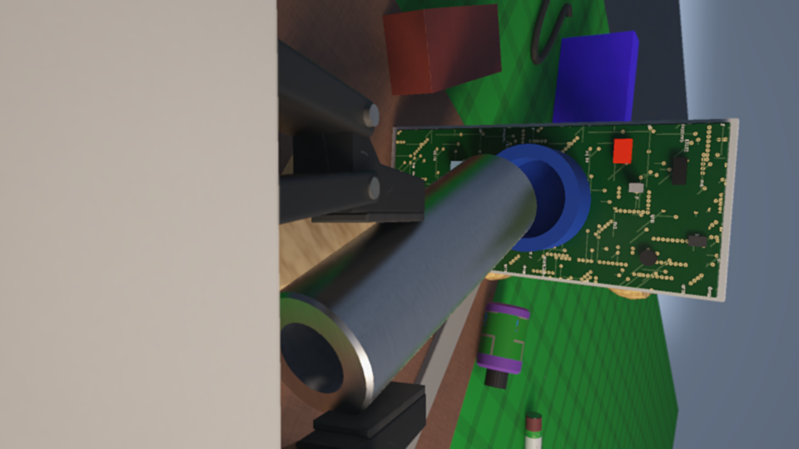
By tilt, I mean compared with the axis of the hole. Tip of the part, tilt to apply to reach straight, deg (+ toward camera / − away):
-2°

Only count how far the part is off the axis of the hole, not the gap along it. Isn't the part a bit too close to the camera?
Yes

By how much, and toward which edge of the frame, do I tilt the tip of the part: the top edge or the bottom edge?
23° toward the bottom edge

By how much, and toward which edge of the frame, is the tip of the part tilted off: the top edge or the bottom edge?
23° toward the top edge

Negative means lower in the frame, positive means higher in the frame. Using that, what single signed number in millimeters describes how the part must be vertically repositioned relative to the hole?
+1.2 mm
